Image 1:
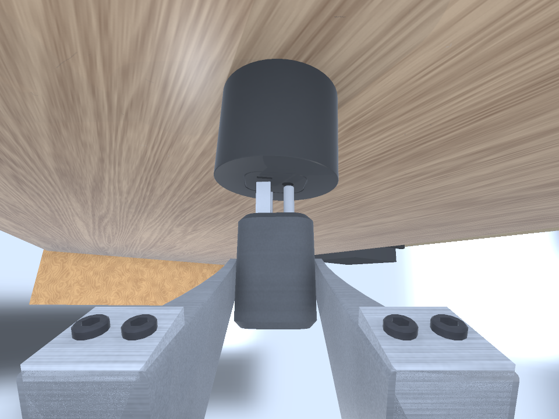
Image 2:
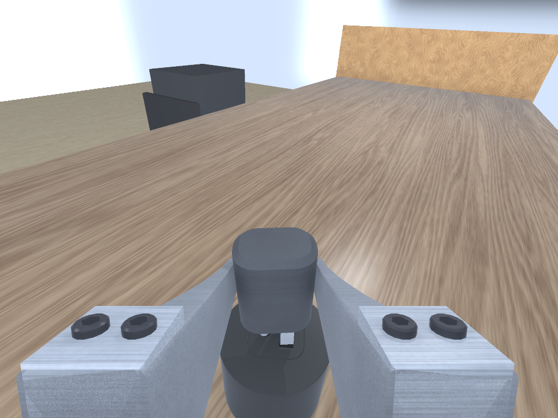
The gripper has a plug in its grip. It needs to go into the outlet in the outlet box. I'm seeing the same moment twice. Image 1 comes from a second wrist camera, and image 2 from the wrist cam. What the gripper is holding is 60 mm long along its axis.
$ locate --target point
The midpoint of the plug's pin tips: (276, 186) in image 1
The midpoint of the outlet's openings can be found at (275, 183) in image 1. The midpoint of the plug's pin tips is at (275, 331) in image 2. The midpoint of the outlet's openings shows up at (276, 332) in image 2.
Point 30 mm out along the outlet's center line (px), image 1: (271, 247)
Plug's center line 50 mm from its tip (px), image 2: (275, 261)
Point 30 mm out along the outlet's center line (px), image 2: (279, 293)
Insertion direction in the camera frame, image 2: [-0.05, 0.84, 0.54]
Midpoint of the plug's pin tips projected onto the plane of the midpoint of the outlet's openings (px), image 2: (275, 334)
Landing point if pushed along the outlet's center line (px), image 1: (276, 183)

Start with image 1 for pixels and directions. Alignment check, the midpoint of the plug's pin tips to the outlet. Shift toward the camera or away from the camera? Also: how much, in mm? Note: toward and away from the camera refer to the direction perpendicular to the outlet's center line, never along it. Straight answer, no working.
Away, 0.7 mm

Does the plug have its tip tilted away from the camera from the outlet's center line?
Yes

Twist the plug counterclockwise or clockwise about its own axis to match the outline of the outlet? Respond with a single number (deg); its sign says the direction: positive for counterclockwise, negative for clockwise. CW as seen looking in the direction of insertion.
-6.8

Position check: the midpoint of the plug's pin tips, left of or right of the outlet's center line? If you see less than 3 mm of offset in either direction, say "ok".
ok

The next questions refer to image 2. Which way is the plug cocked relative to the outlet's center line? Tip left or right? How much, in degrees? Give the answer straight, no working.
Right, 2.5°

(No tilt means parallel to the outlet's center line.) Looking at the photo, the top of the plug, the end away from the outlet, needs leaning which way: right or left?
right
